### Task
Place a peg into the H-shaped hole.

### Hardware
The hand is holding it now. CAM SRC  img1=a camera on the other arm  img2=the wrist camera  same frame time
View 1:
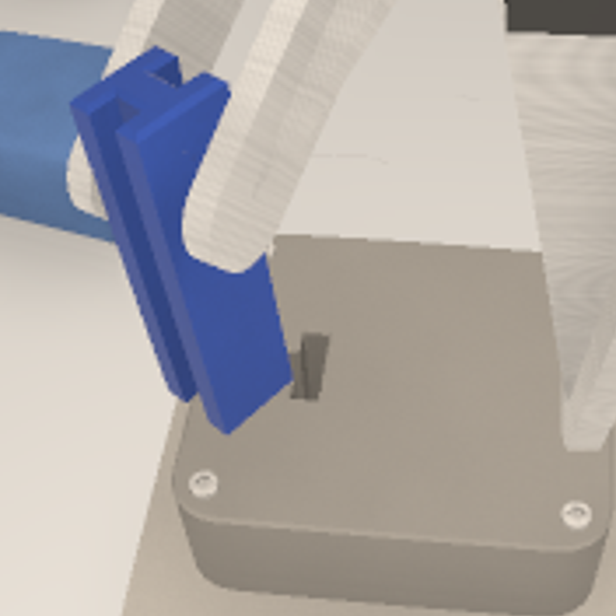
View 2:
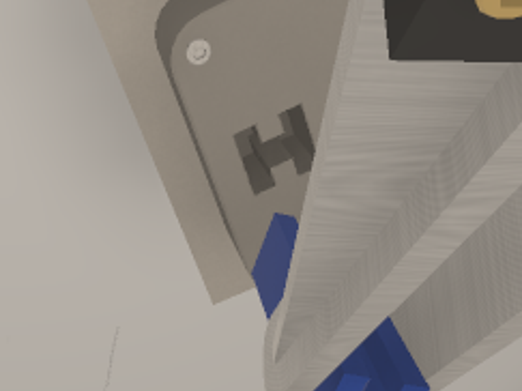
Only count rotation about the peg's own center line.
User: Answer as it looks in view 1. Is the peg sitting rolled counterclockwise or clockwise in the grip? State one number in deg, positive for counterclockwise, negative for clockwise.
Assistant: -10
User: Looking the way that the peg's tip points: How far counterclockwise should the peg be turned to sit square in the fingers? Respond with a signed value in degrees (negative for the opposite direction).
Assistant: +10
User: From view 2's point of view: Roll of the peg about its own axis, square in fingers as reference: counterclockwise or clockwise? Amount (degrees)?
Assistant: Clockwise, 10°
